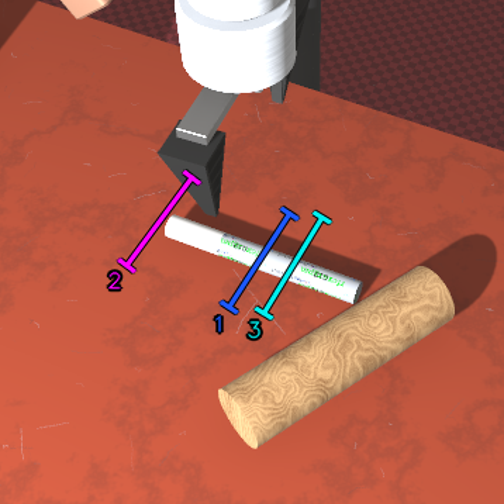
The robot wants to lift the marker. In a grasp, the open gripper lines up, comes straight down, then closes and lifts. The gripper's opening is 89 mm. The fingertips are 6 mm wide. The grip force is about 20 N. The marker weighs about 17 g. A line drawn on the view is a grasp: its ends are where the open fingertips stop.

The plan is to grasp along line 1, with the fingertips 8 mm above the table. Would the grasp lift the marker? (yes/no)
yes
